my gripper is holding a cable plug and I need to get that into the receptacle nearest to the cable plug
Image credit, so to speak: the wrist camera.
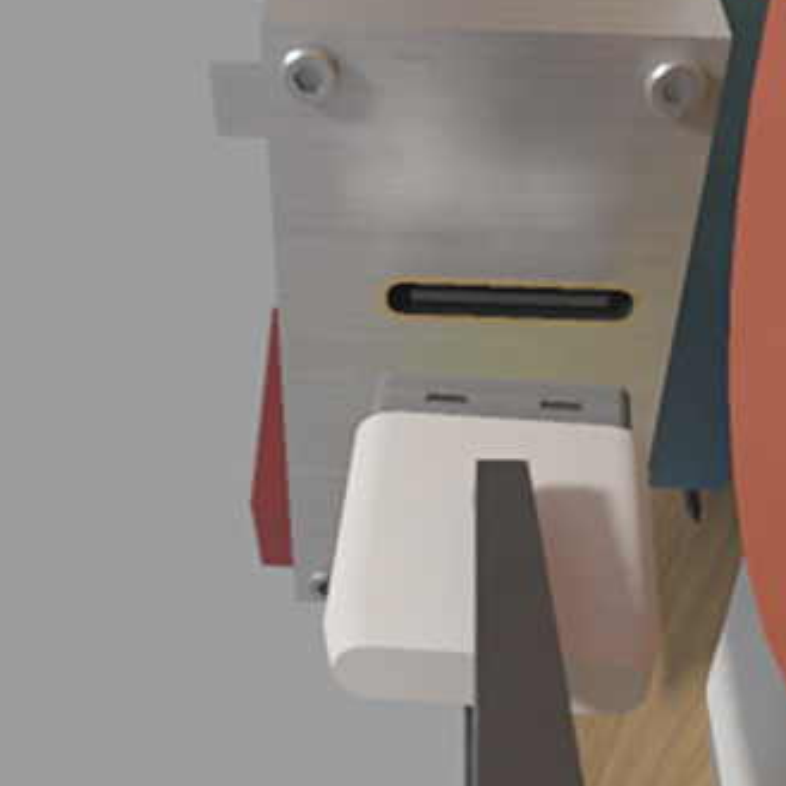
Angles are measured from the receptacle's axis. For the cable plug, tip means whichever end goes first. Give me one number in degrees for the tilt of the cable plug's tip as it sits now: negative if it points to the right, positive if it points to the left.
-2.8°
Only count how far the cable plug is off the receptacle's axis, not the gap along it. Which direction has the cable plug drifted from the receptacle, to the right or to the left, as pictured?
It has drifted to the left.
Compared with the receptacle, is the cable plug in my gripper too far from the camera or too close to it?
It's too far from the camera.
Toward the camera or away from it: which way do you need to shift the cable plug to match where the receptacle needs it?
Toward
